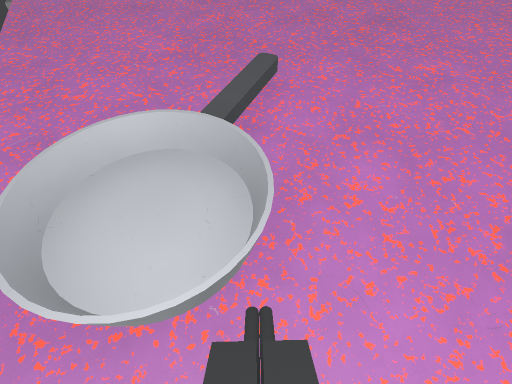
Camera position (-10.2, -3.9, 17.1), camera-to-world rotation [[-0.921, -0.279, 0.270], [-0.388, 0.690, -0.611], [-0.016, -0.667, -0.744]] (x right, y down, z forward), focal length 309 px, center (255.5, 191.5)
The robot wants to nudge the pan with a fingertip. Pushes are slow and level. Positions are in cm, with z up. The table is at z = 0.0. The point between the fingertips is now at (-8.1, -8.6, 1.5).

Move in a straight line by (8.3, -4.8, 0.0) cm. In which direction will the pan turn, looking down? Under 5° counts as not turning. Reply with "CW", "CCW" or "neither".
neither
